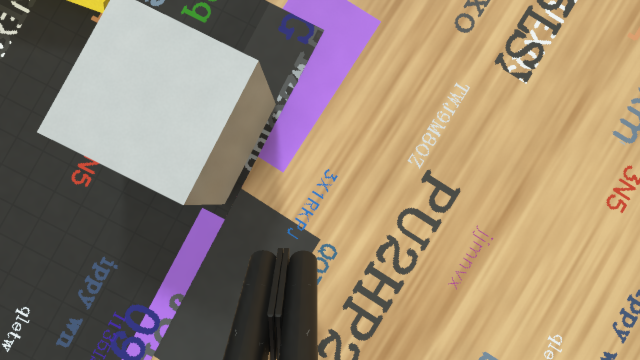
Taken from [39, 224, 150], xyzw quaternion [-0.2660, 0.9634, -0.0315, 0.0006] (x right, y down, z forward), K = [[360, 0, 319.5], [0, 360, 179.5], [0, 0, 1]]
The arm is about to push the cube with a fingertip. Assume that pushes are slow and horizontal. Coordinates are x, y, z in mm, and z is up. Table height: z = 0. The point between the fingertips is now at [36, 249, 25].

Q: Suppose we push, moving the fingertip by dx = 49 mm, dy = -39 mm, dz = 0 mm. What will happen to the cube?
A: It slides, and turns counterclockwise by about 20° (seen from above).

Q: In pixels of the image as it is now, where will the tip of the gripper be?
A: [222, 99]

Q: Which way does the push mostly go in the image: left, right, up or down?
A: up
